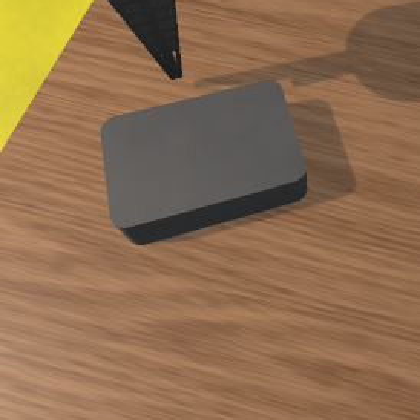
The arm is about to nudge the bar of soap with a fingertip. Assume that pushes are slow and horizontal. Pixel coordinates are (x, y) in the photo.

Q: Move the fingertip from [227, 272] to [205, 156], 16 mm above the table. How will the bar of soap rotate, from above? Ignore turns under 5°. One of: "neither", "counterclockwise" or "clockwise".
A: neither
